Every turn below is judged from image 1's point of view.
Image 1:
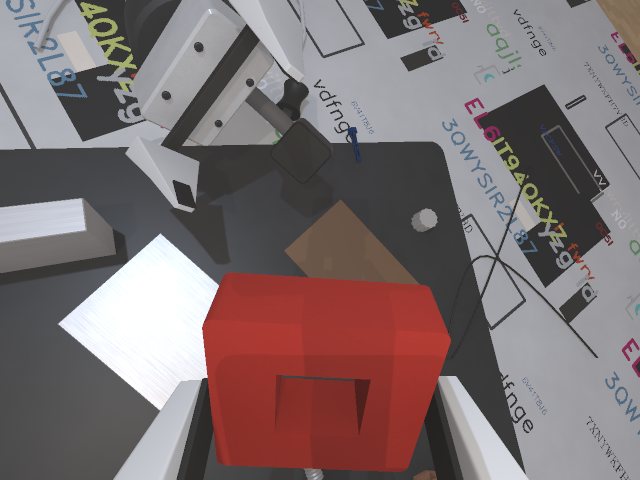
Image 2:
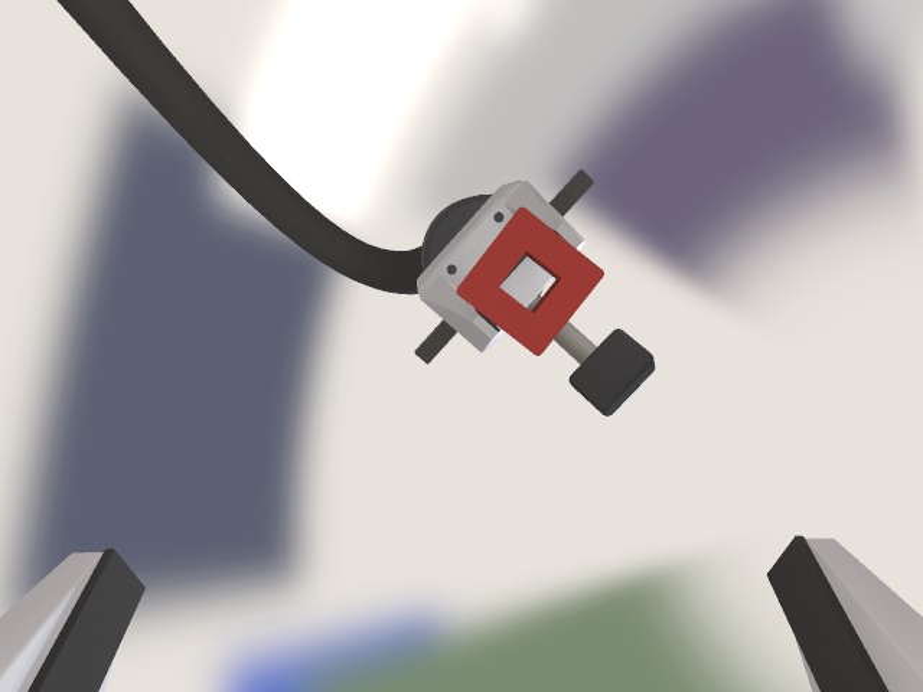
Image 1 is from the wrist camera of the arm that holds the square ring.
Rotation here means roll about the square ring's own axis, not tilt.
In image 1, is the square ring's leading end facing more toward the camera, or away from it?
Away
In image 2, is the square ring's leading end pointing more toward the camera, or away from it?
Toward
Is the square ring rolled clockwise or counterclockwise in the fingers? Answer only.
Clockwise
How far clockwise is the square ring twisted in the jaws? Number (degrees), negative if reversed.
+5
